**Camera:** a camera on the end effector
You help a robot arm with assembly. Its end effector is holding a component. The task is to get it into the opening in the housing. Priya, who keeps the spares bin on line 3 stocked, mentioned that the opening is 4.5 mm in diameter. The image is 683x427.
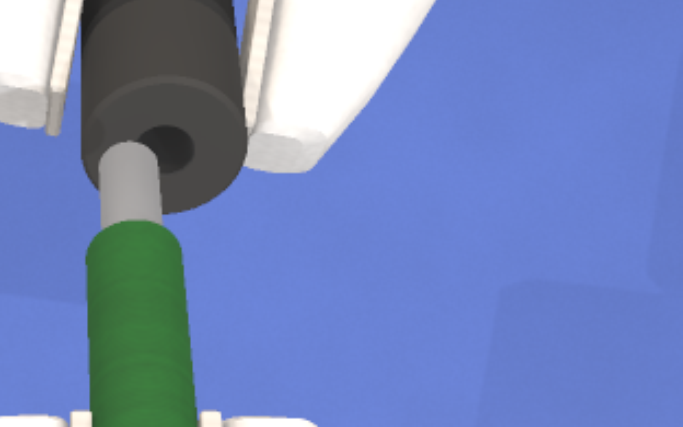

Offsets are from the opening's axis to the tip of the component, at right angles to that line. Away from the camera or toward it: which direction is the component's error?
Toward the camera.
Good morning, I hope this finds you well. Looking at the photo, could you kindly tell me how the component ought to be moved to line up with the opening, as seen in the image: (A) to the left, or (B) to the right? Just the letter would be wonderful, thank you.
B
